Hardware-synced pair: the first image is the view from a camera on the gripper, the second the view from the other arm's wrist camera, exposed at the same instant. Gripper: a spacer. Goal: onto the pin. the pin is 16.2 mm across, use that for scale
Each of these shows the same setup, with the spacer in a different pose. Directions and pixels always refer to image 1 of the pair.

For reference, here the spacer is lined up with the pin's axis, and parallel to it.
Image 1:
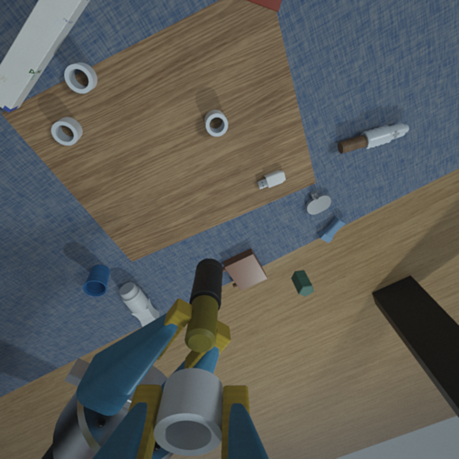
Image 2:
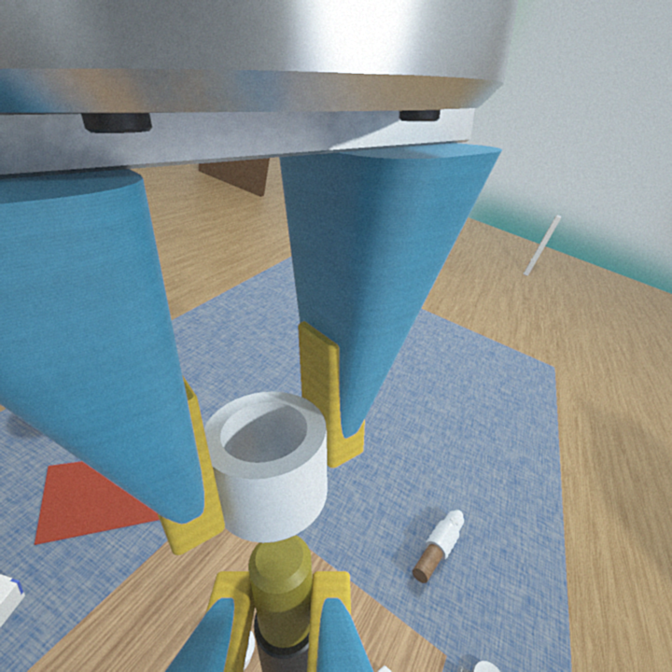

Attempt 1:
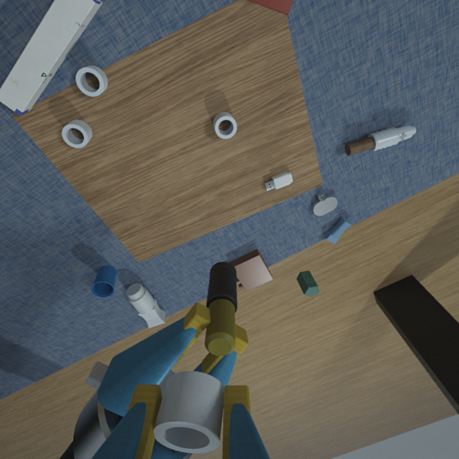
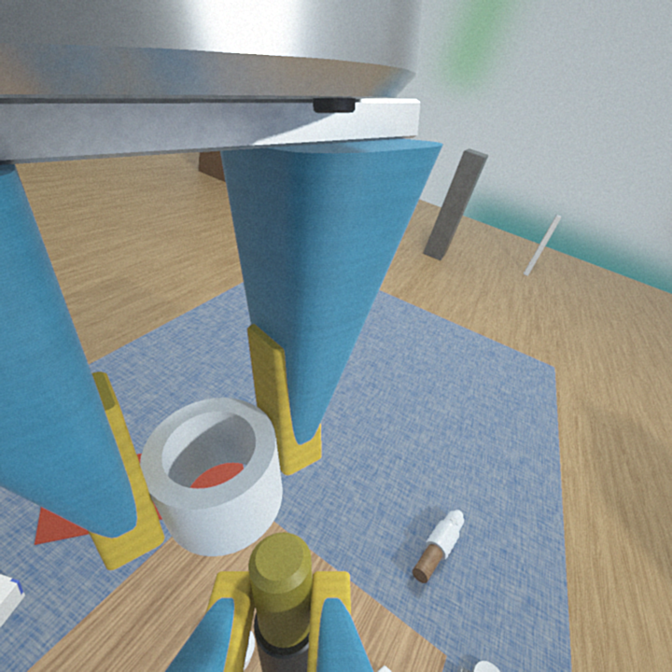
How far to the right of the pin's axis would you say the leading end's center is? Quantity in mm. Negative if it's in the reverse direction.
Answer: -9.6

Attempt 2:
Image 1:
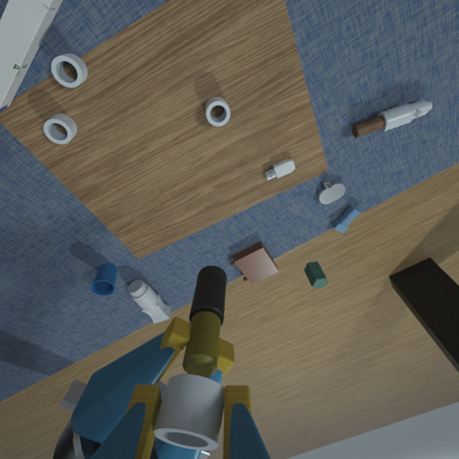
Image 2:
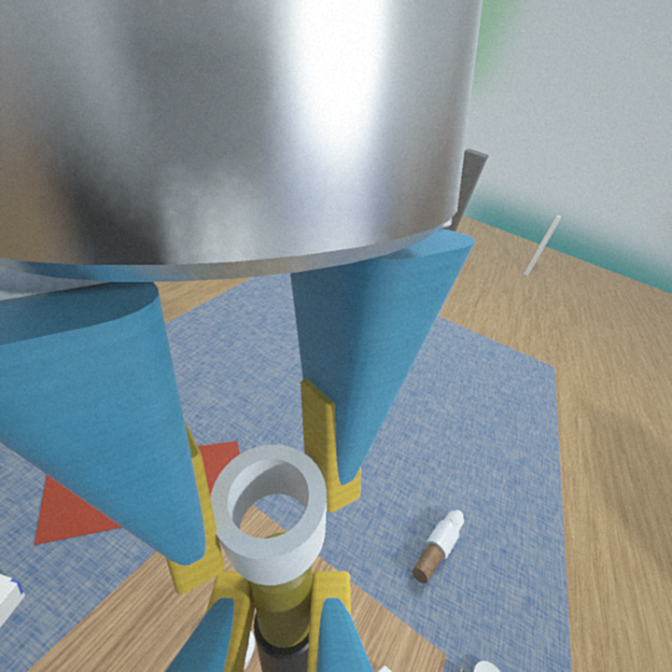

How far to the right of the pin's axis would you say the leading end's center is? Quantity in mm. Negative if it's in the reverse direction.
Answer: 0.1

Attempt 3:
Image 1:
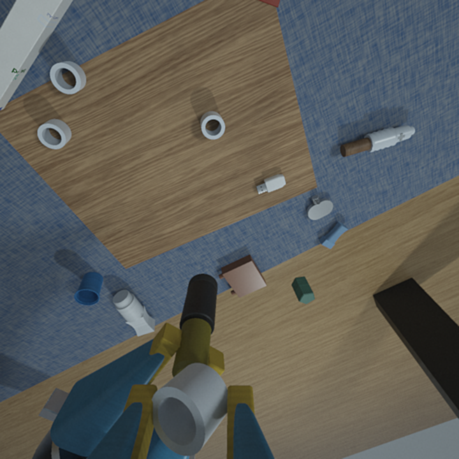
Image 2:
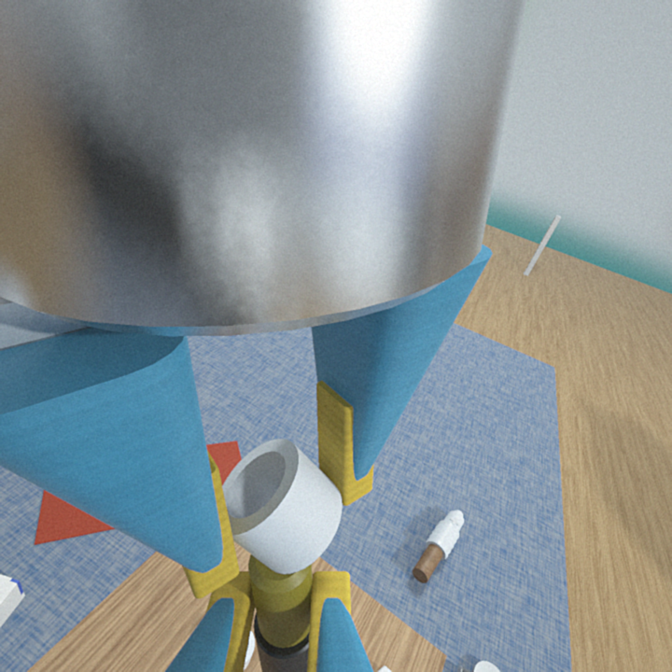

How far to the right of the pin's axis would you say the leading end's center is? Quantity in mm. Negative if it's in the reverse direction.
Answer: 7.1

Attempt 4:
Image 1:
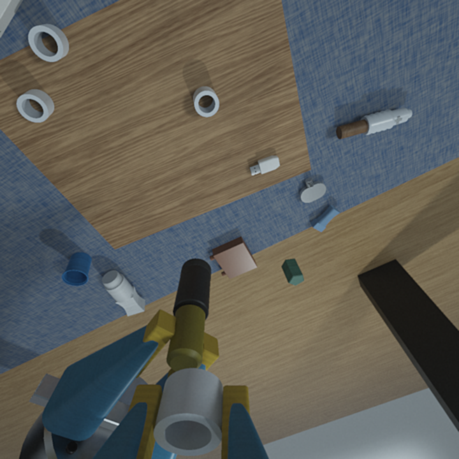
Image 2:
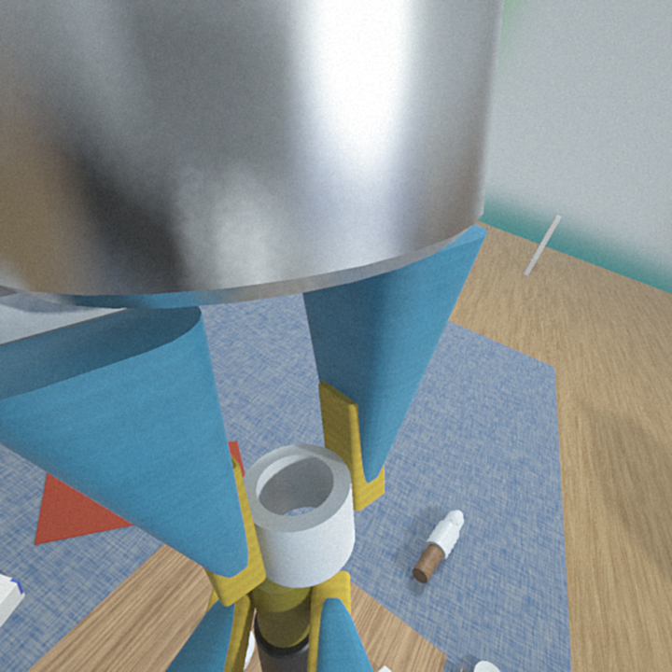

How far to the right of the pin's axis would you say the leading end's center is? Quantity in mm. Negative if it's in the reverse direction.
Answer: 5.6

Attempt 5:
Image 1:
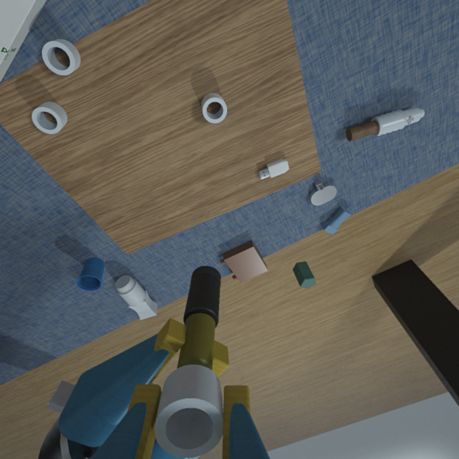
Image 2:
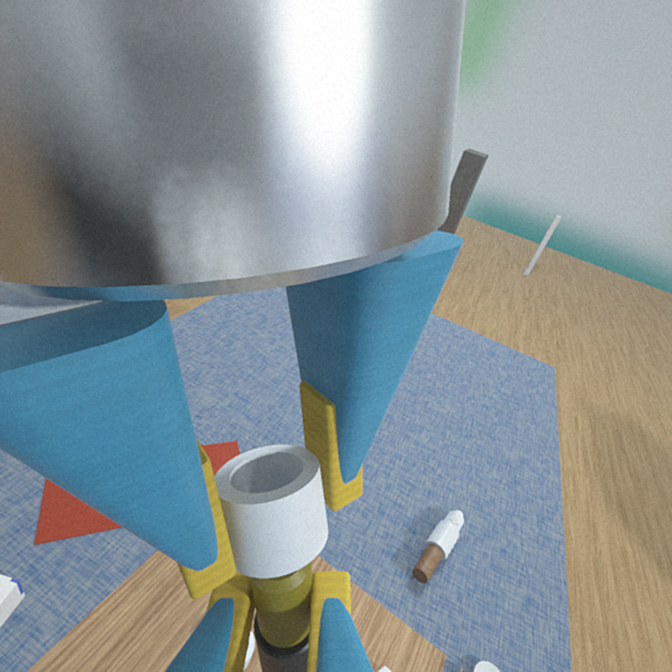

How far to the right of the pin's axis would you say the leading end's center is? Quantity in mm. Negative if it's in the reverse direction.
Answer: 0.1
